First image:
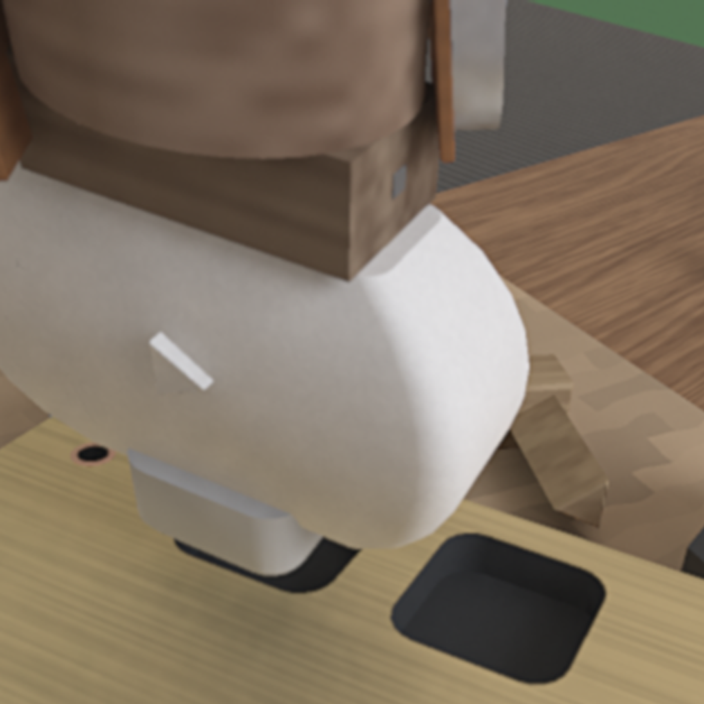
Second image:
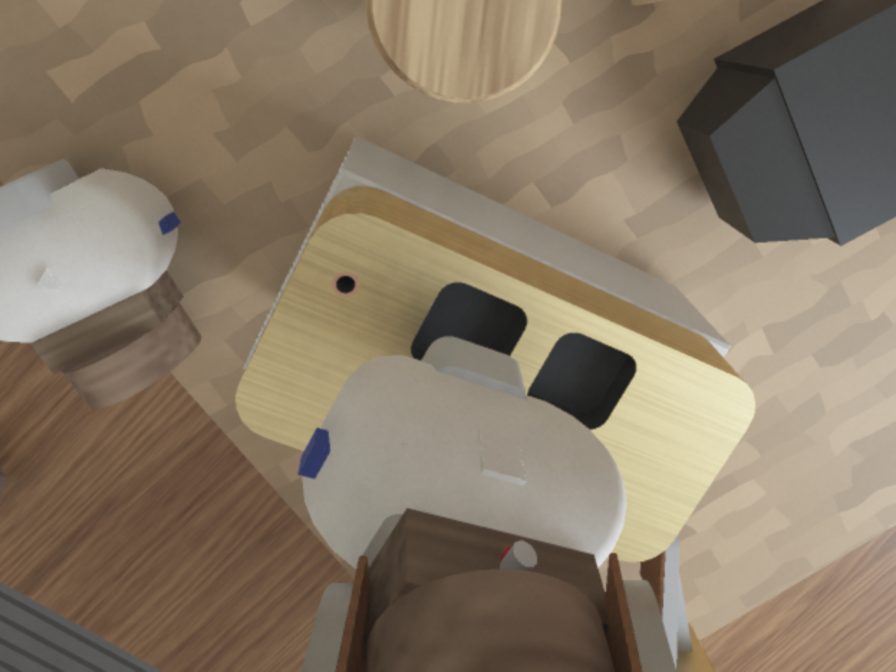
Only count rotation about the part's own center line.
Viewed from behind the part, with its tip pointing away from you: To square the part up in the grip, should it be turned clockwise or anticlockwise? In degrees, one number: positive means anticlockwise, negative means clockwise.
28
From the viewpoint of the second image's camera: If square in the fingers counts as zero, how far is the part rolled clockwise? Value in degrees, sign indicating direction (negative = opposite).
28
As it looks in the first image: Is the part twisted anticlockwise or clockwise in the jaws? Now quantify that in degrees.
28° clockwise
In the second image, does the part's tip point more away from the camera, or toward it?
Away
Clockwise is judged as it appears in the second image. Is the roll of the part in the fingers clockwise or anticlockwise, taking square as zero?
Clockwise
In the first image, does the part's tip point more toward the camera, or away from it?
Away
